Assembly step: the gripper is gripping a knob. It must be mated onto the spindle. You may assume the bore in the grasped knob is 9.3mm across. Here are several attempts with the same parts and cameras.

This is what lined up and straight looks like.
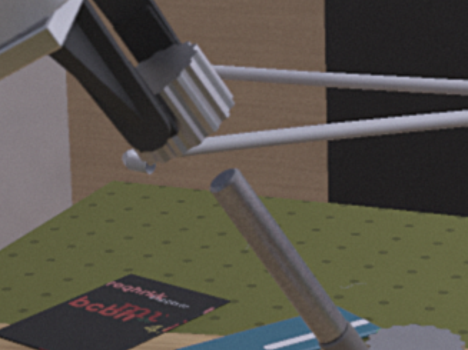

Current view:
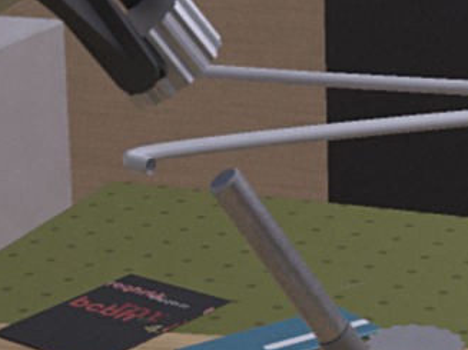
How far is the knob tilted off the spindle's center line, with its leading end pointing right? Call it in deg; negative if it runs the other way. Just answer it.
3
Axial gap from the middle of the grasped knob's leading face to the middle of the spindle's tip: 26.9 mm

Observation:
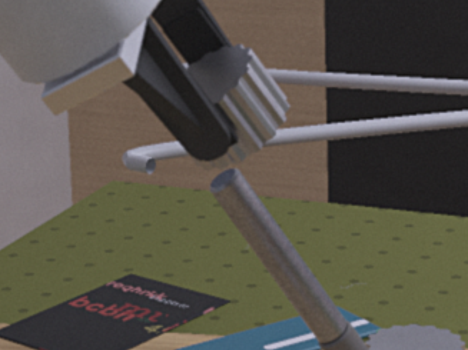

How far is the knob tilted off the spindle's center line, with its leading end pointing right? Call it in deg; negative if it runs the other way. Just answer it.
2

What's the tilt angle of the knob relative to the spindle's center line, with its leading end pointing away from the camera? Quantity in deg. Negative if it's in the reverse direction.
5
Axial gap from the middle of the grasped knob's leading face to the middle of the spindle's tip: 9.0 mm

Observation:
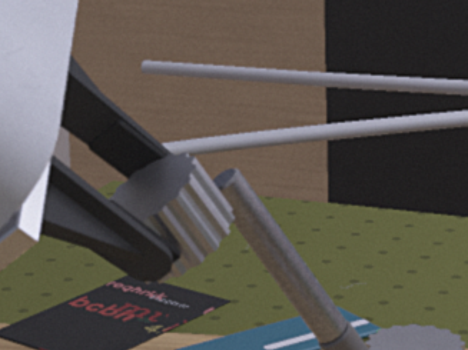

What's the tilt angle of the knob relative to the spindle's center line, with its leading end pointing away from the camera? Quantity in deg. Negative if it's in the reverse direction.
2
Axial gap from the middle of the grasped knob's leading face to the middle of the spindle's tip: 0.6 mm

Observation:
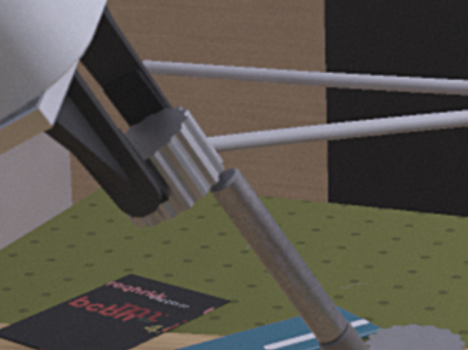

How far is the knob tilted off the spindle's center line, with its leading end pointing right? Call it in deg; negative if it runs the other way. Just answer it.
-1

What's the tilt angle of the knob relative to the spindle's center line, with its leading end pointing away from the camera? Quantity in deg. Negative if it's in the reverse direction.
-1
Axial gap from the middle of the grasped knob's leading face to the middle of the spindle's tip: 2.4 mm

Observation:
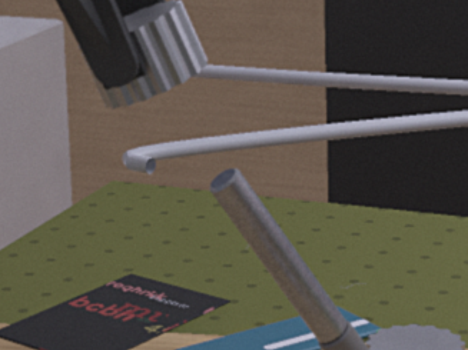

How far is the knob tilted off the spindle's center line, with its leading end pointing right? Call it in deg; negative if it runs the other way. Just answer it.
-11

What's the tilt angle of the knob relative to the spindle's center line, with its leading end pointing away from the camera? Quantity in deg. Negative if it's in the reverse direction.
-8
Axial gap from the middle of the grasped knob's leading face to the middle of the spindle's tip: 29.6 mm

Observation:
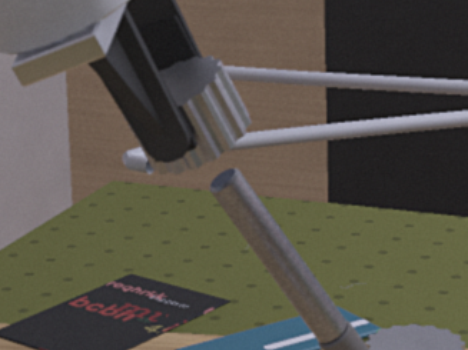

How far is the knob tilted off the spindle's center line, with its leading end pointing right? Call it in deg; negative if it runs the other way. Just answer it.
-6

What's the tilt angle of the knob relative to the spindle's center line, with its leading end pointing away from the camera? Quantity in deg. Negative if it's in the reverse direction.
3
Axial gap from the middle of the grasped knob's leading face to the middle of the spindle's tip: 10.6 mm

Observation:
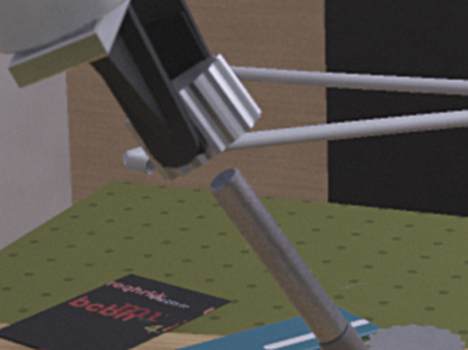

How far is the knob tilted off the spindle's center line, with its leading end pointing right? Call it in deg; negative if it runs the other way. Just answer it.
0

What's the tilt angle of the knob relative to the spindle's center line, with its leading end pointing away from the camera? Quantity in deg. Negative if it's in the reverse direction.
-12
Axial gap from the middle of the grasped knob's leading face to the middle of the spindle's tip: 17.7 mm
